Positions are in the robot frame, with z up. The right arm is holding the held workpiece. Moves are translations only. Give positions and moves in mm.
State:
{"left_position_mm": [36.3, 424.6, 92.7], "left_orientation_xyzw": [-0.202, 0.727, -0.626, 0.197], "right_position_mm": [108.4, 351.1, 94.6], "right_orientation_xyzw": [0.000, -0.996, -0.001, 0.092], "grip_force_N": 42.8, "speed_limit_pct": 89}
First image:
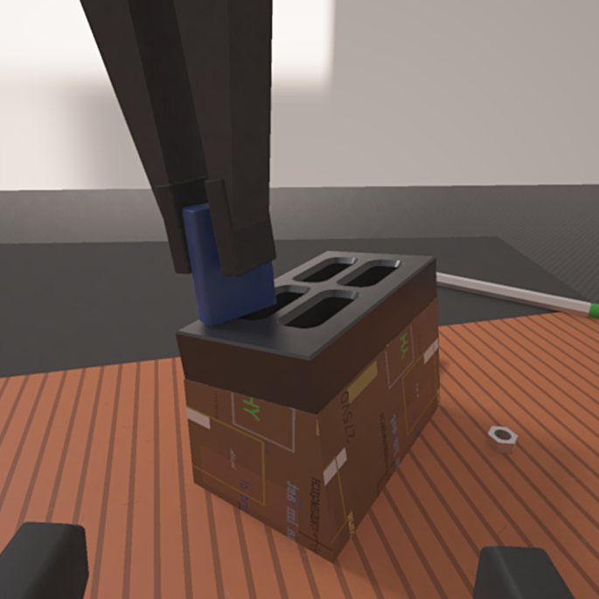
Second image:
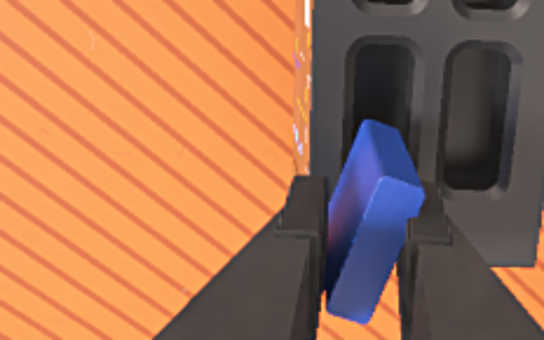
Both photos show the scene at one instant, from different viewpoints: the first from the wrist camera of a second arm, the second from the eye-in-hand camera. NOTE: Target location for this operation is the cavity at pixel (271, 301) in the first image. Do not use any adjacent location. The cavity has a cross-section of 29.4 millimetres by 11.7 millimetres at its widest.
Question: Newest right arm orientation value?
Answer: [0.000, -0.996, -0.001, 0.092]
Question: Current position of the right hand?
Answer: [108.4, 351.1, 94.6]
